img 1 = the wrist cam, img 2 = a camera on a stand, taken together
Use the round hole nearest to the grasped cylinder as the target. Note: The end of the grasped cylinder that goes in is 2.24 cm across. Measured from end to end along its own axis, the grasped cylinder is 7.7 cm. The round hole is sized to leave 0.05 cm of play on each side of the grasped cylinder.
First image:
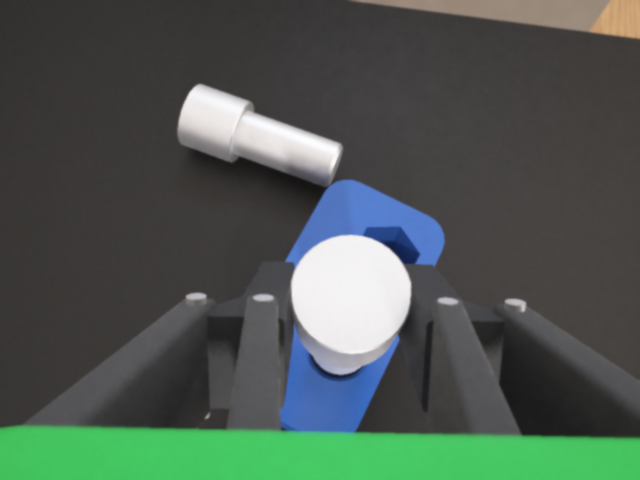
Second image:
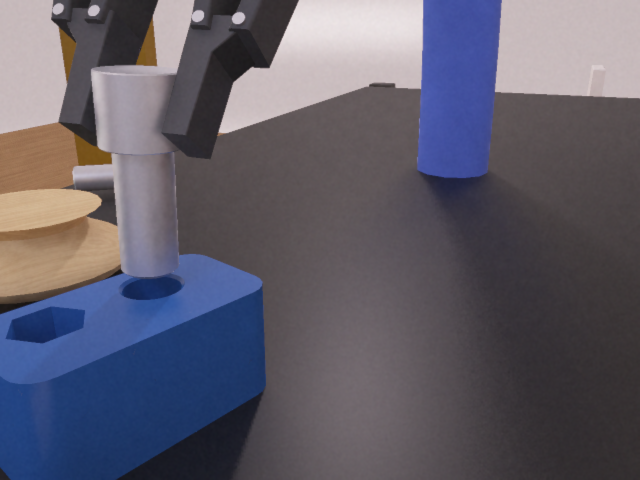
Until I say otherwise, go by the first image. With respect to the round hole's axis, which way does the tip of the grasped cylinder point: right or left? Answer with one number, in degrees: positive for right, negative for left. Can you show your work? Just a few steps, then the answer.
Tip at (340,344)
50 mm back along its center line: (346,315)
If it were straight, that would be at (353,314)
The difference has a component of 7.3 px left
At about 3.35 px/mm, that's 7.3 / 3.35 = 2.2 mm
Its tail end leans asin(2.2 / 50) = 3° that way, so its tip points right
So: 3
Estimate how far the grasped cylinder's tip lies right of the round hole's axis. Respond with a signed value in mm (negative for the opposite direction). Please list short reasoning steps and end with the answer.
Tip at (340,344), round hole at (338,347)
Gap along the axis ≈ 7.3 mm
Pushed straight in, it lands at (338,348)
Its miss has a component of 0.0 px right
Scale that way ≈ 2.58 px/mm
Offset = 0.0 / 2.58 = 0.0 mm
So: 0.0
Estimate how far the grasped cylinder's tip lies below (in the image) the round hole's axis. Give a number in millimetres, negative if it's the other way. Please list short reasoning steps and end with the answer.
Tip at (340,344), round hole at (338,347)
Gap along the axis ≈ 7.3 mm
Pushed straight in, it lands at (338,348)
Its miss has a component of 0.9 px down in the image
Scale that way ≈ 2.58 px/mm
Offset = 0.9 / 2.58 = 0.3 mm
So: 0.3
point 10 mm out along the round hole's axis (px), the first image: (340,342)
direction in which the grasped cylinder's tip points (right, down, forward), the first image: [0.00, 0.33, 0.94]
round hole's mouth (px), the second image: (152,285)
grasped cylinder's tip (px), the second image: (150,268)
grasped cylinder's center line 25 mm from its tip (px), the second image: (146,209)
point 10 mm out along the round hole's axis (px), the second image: (149,262)
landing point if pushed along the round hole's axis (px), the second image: (152,285)
